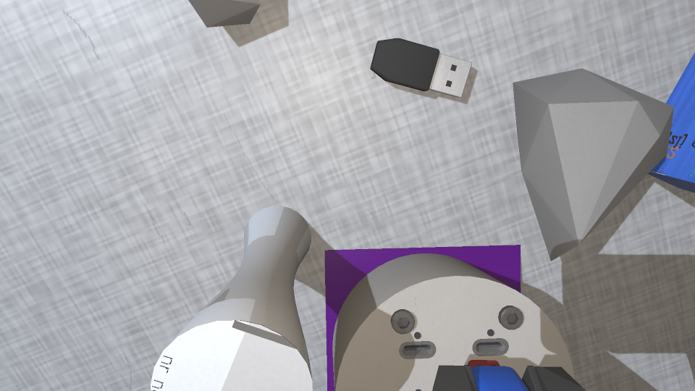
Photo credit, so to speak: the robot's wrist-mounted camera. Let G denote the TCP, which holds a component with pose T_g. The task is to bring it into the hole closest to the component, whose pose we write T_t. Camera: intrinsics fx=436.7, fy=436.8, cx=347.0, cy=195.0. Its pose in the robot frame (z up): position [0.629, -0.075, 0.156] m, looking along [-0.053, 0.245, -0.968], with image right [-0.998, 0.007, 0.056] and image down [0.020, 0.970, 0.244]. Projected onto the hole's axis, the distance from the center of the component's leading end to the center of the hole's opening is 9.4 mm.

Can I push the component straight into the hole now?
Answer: No. Swing the component's rear end 4° to the right and 6° toward the top of the picture, pivoting on its tip. Shift the component 5.8 mm to the right and 0.9 mm toward the top of the picture. Then guide it straight in.

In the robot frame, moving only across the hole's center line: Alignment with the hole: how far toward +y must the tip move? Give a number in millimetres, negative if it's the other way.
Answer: -0.8

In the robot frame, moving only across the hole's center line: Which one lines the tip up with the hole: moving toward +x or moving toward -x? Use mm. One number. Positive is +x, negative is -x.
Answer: -5.8

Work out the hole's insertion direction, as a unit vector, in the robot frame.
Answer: [0.00, 0.22, -0.98]

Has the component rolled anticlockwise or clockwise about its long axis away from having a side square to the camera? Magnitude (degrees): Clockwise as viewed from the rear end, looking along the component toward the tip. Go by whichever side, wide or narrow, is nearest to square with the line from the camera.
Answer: clockwise, 30°

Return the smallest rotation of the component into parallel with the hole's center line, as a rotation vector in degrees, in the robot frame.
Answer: [6, -4, -1]

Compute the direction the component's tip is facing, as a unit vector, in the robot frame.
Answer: [-0.07, 0.11, -0.99]
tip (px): (482, 363)
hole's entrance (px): (490, 347)
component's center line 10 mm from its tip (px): (494, 384)
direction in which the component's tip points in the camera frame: [0.02, -0.14, 0.99]
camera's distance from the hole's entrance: 14.2 cm
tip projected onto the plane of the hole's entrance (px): (471, 350)
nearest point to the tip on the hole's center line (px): (503, 360)
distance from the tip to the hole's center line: 5.8 mm
